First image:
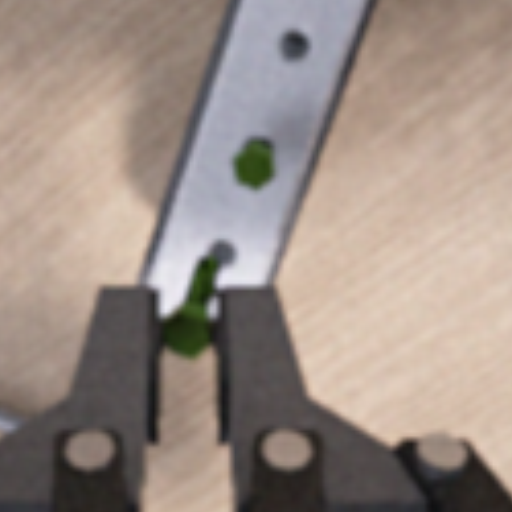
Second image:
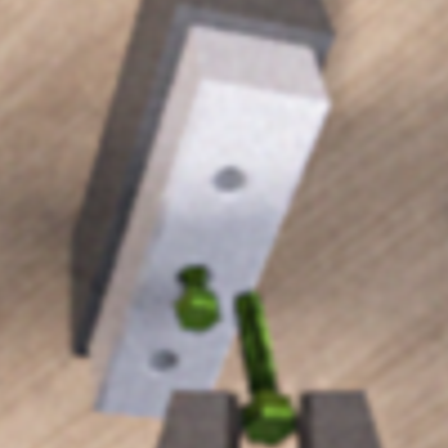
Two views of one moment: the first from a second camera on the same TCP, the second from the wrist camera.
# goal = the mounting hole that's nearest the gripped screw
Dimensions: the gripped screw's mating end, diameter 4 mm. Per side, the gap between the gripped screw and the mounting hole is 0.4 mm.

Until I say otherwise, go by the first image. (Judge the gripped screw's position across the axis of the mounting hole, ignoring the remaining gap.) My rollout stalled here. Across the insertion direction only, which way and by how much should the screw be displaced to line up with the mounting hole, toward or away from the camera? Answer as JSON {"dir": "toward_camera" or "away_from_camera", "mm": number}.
{"dir": "away_from_camera", "mm": 5}
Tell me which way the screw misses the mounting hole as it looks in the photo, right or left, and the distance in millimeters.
Left, 2 millimeters
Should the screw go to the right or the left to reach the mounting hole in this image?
The right
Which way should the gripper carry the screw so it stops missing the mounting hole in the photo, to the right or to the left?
It should carry it to the right.
